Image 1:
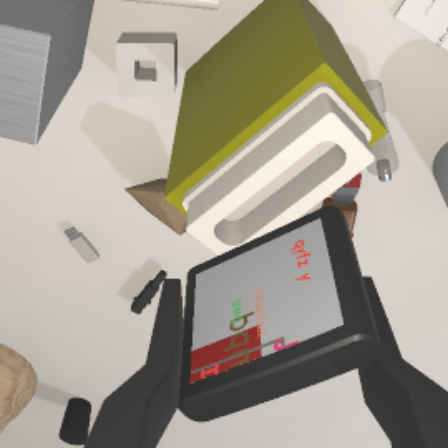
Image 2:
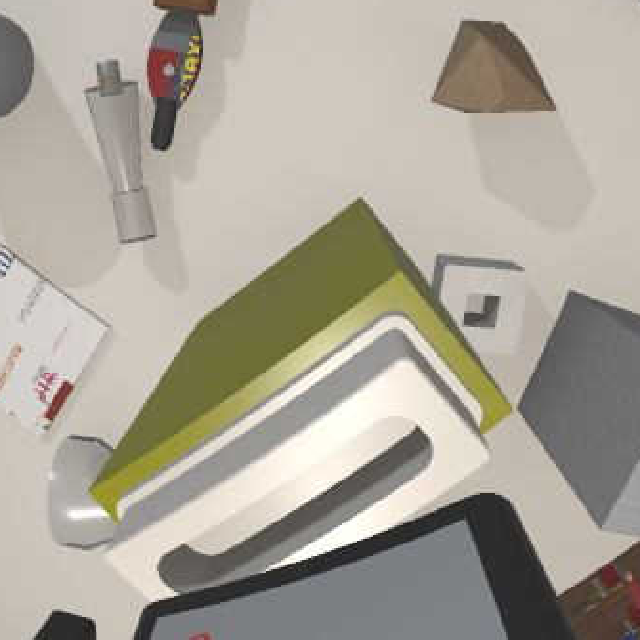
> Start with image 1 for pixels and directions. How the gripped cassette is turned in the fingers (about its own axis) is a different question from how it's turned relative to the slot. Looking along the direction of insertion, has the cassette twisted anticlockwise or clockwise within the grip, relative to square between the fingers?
anticlockwise
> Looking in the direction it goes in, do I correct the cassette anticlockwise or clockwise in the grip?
clockwise
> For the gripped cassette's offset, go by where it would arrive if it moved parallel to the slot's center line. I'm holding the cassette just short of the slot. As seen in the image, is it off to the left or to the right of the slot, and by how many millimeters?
To the left, 5.7 mm
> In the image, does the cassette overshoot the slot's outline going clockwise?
Yes.
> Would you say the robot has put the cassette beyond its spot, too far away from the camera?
Yes
